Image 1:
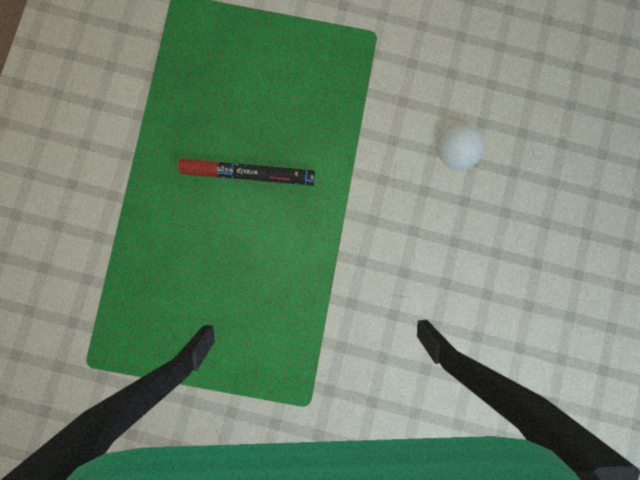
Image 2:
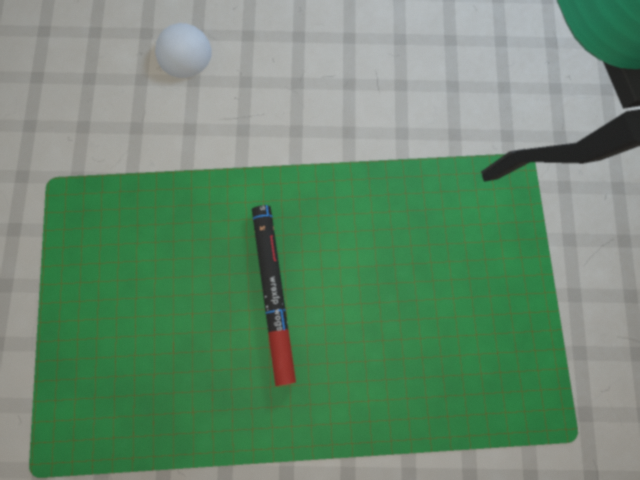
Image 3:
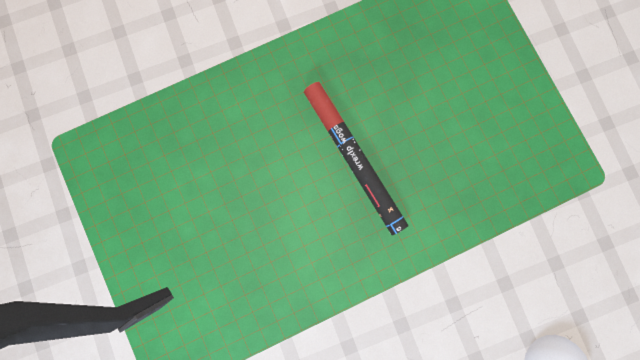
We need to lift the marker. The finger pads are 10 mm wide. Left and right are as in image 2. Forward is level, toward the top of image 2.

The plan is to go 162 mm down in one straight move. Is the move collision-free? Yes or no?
No
